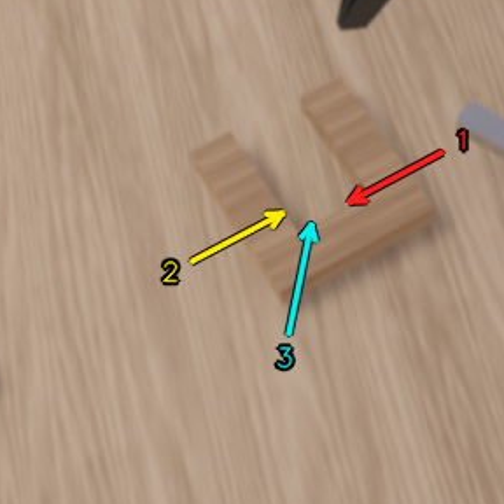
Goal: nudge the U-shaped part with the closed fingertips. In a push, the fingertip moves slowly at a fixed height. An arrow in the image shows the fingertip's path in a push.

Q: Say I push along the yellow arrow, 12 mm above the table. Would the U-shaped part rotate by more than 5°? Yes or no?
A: No
